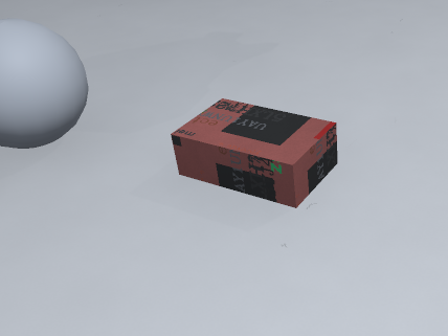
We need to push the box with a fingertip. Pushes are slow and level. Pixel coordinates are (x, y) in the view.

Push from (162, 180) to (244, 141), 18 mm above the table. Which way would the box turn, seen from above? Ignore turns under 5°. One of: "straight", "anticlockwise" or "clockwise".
straight
